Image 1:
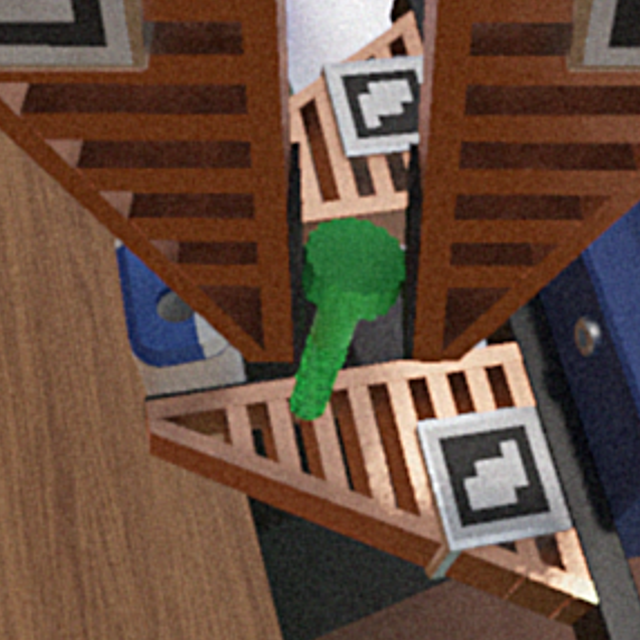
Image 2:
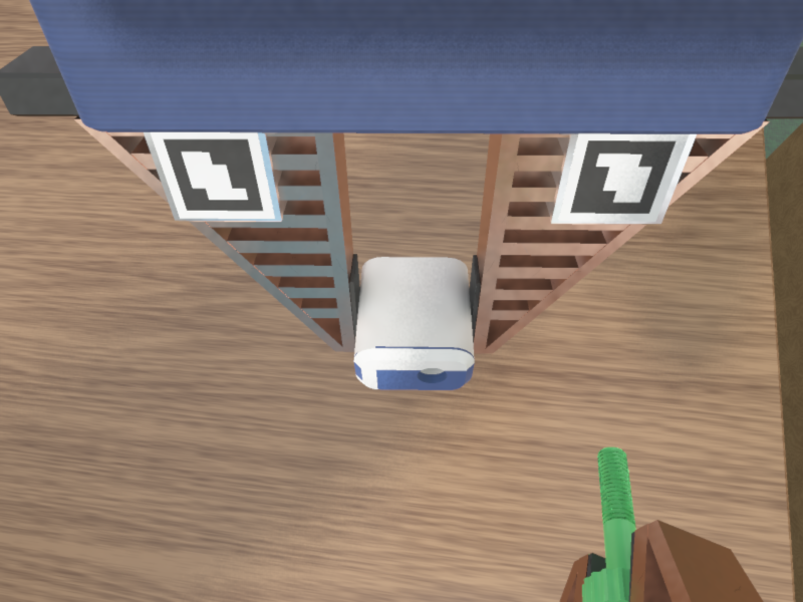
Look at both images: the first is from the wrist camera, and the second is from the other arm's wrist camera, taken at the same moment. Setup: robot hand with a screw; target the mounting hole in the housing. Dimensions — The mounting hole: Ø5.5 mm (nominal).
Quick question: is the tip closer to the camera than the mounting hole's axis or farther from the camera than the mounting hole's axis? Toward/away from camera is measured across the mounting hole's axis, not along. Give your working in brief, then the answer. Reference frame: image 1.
Image 1: tip at x=307, y=405, mounting hole at x=177, y=303
Image 2: tip at x=611, y=455, mounting hole at x=432, y=375
Let g be the gap along the axis, d the offset away from image 1's camera, and s the offset to the right in image 1
s ≈ 12.3 mm
In image 1 it looks -13.7 mm out along the axis: 0.46 g + 0.88 d - 0.08 s = -13.7
In image 2 it looks 11.4 mm out along the axis: 0.86 g - 0.02 d - 0.5 s = 11.4
Solving: g = 19.8 mm, d = -24.8 mm
Final answer: closer

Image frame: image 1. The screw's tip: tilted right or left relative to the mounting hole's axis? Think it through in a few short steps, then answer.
Tip at x=307, y=405
20 mm back along its center line: x=349, y=277
If it were straight, that would be at x=301, y=321
The difference has a component of 58.7 px right
At about 11.04 px/mm, that's 58.7 / 11.04 = 5.3 mm
Its tail end leans asin(5.3 / 20) = 15° that way, so its tip points left
Final answer: left

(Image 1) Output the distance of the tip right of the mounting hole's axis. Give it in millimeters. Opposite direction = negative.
12.3

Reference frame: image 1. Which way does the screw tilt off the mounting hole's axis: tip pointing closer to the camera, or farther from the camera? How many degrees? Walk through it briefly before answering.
Tip at x=307, y=405
20 mm back along its center line: x=349, y=277
If it were straight, that would be at x=301, y=321
The difference has a component of 39.6 px farther from the camera
At about 9.97 px/mm, that's 39.6 / 9.97 = 4.0 mm
Its tail end leans asin(4.0 / 20) = 12° that way, so its tip points closer to the camera
Final answer: 12° closer
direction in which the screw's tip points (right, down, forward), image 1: [-0.20, 0.67, 0.71]
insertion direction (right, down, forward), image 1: [0.02, 0.48, 0.88]
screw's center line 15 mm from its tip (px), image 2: x=622, y=554
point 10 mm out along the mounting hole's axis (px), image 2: x=432, y=426
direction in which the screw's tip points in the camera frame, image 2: [0.22, -0.58, 0.79]
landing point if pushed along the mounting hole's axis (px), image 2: x=585, y=339
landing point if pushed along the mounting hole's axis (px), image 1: x=311, y=468

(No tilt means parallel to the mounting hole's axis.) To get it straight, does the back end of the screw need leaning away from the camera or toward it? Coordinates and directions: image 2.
Away from the camera
